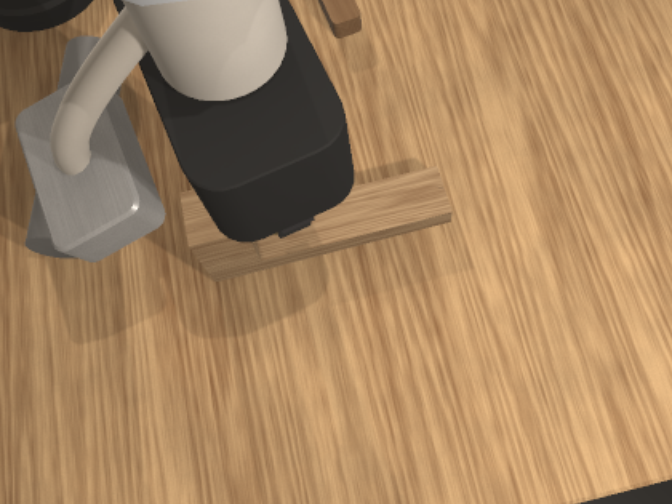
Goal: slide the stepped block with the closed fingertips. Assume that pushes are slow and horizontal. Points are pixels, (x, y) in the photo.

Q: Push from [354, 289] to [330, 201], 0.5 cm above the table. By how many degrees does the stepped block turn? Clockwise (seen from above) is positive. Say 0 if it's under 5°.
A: -34

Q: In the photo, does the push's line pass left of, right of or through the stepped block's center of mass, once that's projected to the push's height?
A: Right of it

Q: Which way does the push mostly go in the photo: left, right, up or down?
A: up
